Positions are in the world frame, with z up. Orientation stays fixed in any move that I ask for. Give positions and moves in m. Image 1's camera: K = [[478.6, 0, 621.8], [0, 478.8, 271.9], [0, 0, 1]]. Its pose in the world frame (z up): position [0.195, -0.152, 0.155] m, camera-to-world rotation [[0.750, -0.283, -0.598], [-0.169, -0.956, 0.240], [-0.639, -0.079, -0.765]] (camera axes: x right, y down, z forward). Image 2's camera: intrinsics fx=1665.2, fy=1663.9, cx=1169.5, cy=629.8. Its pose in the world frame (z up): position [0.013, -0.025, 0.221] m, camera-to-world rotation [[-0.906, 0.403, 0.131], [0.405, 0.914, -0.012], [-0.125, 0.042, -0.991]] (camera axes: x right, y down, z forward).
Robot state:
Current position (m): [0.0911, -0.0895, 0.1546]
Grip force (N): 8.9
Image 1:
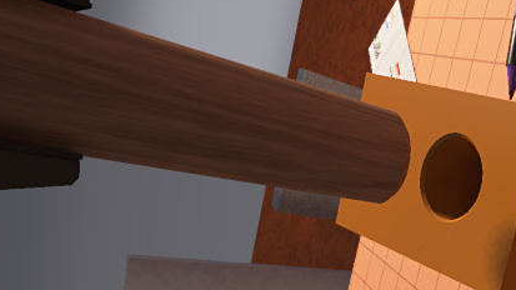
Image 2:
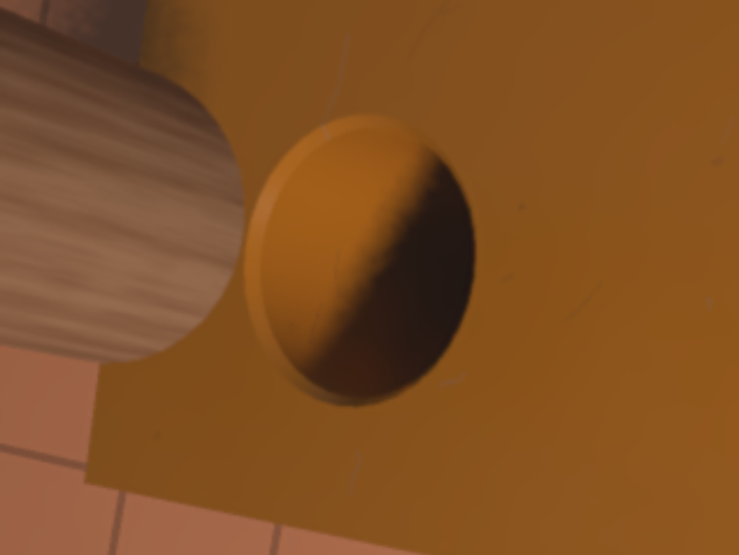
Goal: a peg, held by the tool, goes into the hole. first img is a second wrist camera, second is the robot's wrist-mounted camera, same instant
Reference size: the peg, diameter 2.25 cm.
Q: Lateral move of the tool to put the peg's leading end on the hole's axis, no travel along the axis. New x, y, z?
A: [0.0885, -0.0892, 0.1551]
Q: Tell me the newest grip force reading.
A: 8.9 N
